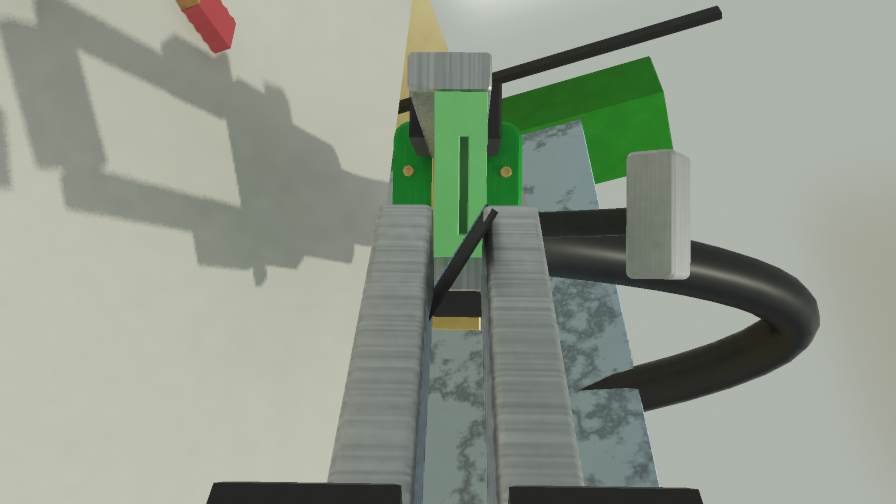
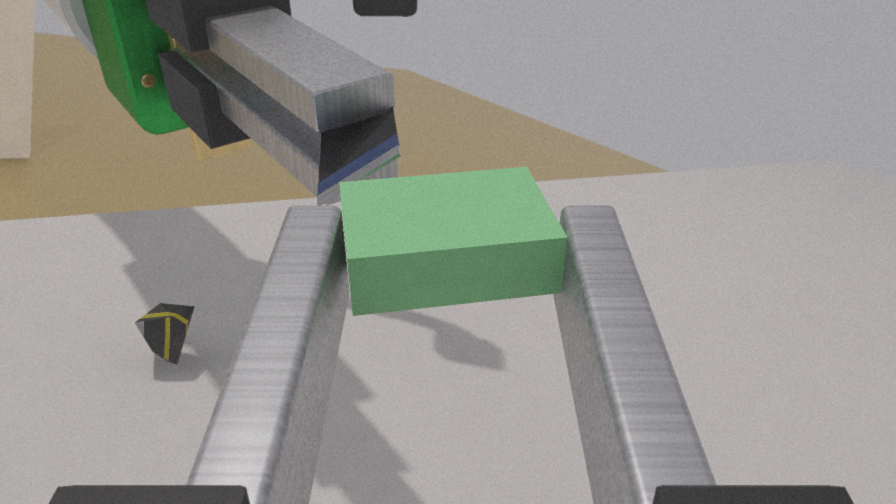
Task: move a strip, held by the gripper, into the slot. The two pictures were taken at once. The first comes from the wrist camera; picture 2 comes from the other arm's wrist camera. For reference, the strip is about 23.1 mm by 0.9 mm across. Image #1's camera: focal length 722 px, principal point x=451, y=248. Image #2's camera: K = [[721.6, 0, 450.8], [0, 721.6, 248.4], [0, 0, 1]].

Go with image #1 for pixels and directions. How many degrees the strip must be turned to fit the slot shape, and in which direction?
31.7° counterclockwise
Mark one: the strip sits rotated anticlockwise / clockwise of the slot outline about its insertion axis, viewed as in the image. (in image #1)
clockwise
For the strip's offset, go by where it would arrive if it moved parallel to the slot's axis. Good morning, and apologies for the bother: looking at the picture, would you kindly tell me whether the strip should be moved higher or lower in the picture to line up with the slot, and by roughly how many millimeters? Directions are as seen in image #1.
Higher, by 13.5 mm
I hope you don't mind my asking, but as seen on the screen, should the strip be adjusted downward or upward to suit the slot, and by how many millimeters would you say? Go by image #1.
Upward, 13.5 mm
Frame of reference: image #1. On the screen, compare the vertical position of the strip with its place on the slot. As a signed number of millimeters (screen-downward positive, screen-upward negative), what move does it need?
-13.5 mm
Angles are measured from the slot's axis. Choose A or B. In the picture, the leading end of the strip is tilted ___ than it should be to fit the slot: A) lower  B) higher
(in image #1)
A
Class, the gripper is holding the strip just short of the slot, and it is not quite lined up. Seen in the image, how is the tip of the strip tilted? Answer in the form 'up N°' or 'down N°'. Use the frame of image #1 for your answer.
down 2.7°
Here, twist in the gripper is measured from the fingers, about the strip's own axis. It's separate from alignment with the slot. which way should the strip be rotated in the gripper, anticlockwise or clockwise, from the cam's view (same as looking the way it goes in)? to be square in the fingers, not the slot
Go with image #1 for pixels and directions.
anticlockwise
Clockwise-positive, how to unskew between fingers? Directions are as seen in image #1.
-31.7°
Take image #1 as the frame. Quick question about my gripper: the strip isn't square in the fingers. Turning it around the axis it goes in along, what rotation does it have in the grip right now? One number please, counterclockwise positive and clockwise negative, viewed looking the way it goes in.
-31.7°
